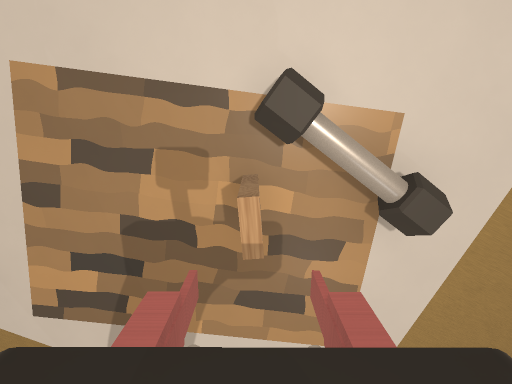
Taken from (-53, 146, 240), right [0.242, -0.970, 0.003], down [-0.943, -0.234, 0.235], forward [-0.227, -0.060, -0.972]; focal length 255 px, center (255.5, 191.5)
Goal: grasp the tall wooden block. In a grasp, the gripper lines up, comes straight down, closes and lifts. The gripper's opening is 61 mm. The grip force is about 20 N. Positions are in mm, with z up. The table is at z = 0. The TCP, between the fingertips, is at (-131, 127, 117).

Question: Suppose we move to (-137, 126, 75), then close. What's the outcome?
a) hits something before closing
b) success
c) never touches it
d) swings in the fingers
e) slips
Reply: b

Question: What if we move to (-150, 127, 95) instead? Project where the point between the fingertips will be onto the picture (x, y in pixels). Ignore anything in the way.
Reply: (247, 287)

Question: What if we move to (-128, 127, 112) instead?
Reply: (256, 272)

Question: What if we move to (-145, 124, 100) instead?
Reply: (253, 286)

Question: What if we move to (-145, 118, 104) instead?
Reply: (264, 293)

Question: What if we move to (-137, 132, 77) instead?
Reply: (245, 255)

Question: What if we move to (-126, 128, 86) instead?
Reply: (255, 247)

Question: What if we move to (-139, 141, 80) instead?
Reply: (232, 257)

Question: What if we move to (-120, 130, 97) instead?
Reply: (253, 246)
